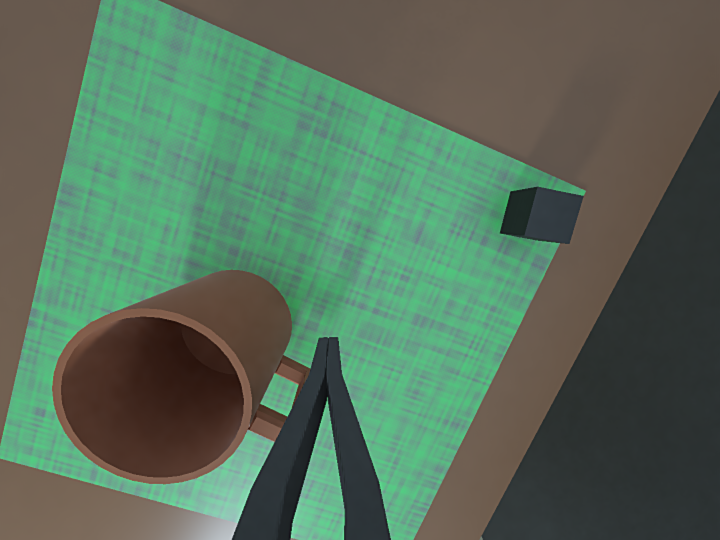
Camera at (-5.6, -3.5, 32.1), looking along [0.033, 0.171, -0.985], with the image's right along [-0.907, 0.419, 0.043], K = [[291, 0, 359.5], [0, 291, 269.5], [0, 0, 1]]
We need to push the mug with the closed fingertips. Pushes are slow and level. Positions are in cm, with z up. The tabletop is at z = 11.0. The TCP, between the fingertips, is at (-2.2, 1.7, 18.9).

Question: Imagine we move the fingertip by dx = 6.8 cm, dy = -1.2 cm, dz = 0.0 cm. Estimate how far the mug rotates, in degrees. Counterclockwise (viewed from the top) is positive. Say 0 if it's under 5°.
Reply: 0

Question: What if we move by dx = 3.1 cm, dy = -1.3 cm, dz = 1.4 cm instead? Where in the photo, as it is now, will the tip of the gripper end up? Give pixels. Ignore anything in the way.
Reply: (248, 369)

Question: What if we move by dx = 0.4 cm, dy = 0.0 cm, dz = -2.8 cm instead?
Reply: (325, 332)
